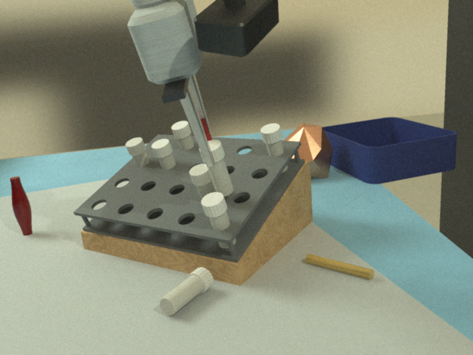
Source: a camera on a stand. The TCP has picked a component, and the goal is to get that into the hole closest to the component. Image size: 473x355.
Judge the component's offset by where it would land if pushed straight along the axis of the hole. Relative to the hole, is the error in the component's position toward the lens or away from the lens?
Away from the lens
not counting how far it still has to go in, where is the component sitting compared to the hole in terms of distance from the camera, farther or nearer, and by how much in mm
farther, 2.7 mm
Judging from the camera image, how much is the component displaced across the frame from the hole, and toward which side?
13.1 mm toward the left
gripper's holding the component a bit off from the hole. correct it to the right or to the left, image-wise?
to the right
